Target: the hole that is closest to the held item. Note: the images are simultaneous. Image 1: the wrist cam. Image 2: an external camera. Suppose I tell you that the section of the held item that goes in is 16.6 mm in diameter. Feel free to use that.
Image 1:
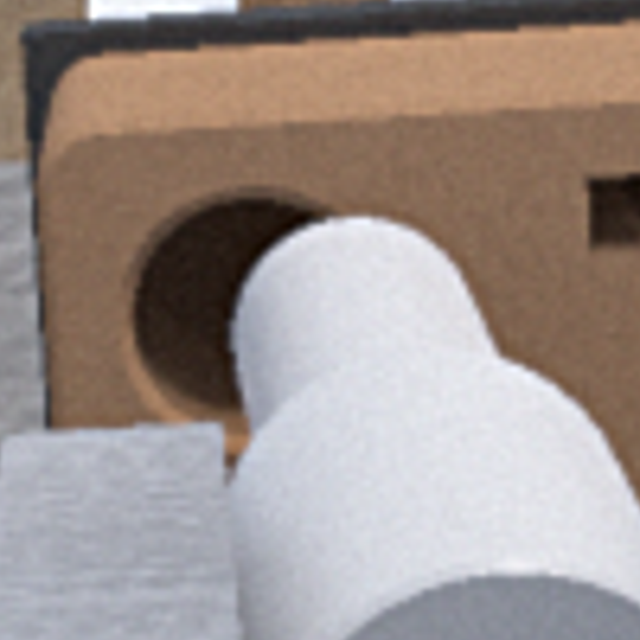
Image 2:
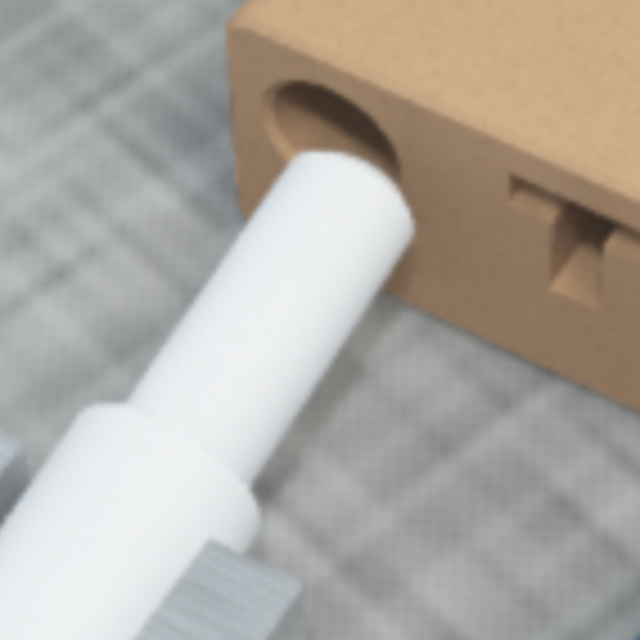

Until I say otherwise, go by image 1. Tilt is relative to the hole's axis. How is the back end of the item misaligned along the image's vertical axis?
Tilted down
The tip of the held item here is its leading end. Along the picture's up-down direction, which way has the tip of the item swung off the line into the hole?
Upward
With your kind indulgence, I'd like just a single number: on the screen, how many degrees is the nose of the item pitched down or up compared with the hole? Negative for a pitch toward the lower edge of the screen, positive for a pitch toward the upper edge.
+5°
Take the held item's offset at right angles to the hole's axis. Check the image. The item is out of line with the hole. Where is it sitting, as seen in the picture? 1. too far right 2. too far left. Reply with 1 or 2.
1
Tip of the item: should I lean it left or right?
Right.
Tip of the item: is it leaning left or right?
Left.
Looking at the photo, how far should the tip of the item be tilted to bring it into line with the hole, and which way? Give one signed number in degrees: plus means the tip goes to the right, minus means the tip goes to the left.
2°
